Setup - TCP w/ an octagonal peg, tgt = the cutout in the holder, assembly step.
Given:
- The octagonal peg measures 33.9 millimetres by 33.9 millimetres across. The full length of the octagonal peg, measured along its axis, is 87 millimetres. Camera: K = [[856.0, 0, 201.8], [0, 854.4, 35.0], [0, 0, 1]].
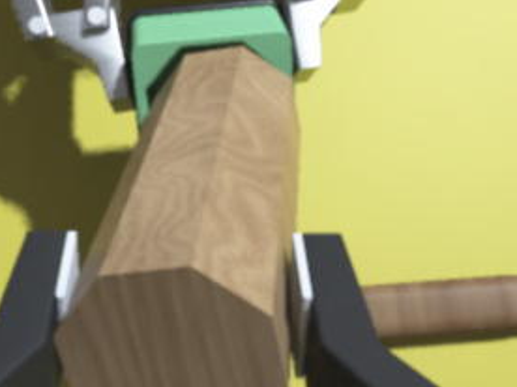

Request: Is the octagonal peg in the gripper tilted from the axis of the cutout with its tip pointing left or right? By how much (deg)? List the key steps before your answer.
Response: Tip at x=227, y=113
50 mm back along its center line: x=201, y=227
If it were straight, that would be at x=255, y=224
The difference has a component of 52.8 px left
At about 5.23 px/mm, that's 52.8 / 5.23 = 10.1 mm
Its tail end leans asin(10.1 / 50) = 12° that way, so its tip points right
Answer: 12° right
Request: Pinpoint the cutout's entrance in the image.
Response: x=216, y=110
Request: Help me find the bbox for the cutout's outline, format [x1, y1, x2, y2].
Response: [146, 45, 284, 172]
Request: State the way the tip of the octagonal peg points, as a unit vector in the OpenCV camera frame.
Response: [0.13, -0.35, 0.93]
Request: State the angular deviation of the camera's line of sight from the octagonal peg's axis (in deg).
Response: 26
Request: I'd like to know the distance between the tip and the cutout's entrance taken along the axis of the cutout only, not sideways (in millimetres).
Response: 3.8
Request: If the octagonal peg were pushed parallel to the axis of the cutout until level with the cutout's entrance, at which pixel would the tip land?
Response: x=226, y=107
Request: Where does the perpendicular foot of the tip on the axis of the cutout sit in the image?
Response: x=217, y=117
